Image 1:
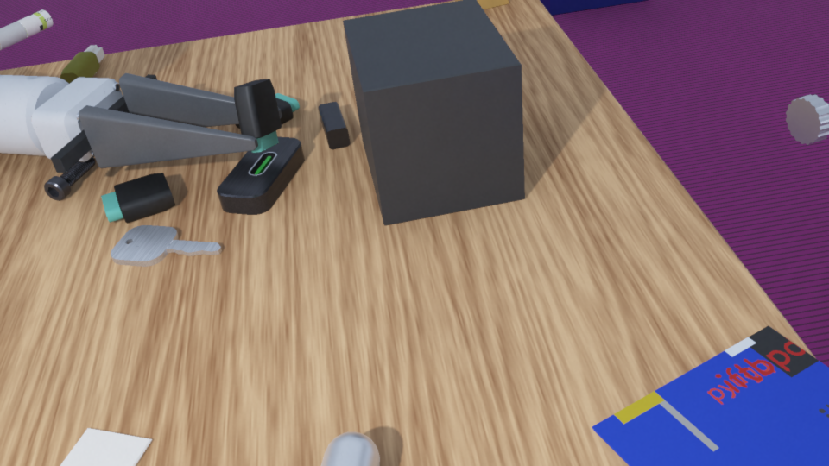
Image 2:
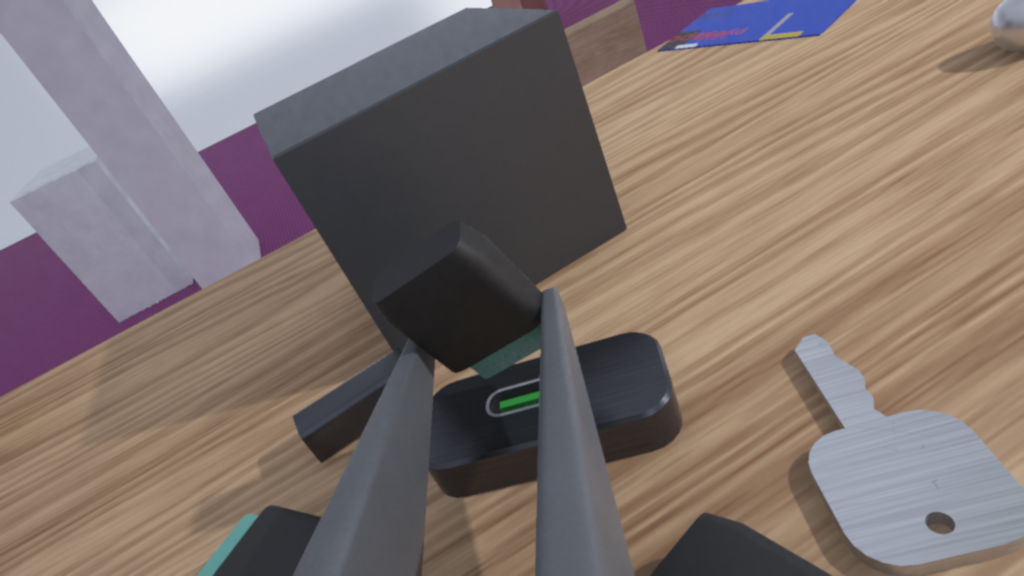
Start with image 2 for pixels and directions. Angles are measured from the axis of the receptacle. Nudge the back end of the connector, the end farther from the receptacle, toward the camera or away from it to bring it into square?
Away from it

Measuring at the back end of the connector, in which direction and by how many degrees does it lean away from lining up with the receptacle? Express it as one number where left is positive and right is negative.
+18.3°

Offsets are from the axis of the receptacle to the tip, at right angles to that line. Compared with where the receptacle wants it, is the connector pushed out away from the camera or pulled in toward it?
Pushed out

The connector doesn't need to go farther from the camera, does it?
No, it doesn't.

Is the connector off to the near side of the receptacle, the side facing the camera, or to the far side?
far
